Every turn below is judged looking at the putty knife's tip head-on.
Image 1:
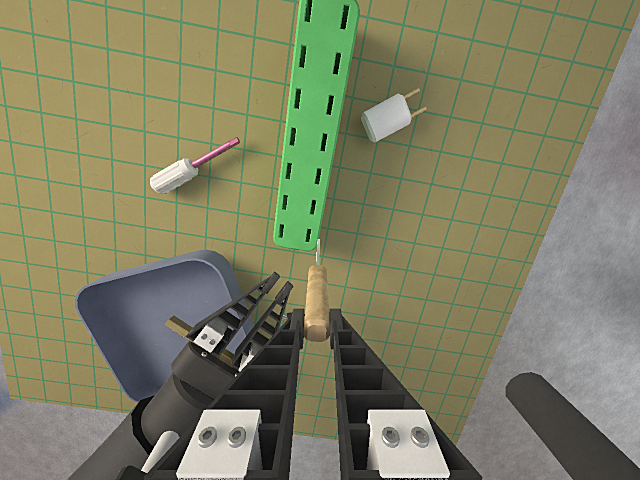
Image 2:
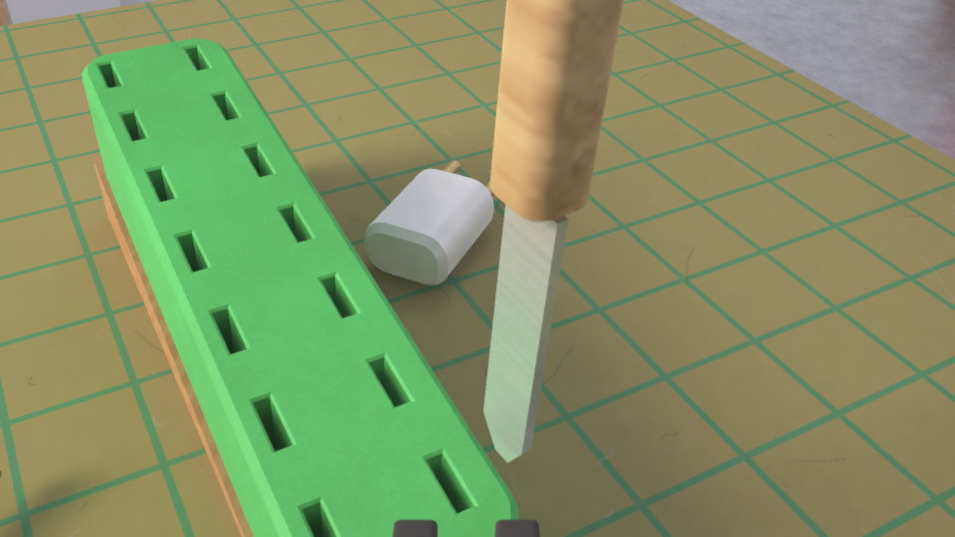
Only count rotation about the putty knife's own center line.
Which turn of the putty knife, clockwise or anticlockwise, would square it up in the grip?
Clockwise
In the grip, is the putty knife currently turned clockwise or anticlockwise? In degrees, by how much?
3° anticlockwise
